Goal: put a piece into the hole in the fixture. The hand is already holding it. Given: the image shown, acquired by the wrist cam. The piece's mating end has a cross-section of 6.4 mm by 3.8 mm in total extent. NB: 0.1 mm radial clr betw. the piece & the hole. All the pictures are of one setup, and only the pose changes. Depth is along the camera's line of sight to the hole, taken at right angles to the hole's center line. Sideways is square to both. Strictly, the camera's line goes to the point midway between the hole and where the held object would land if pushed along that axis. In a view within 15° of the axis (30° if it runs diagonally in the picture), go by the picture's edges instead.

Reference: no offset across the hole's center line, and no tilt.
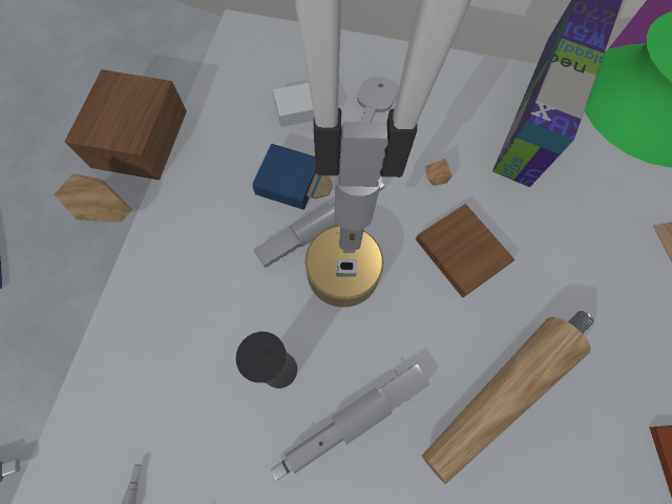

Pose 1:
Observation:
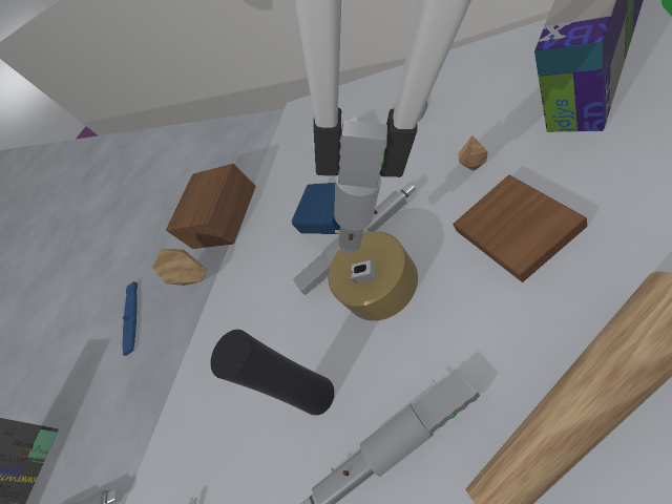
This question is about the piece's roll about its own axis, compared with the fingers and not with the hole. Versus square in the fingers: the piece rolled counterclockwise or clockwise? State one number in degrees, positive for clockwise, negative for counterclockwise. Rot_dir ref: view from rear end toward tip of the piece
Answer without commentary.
6

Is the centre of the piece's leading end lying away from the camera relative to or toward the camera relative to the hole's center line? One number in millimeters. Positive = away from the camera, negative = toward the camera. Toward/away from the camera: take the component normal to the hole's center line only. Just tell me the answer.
4

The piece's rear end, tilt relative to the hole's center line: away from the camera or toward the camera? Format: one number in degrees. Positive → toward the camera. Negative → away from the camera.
29

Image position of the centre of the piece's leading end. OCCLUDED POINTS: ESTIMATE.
(348, 249)

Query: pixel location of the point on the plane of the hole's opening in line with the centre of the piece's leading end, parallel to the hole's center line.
(359, 261)
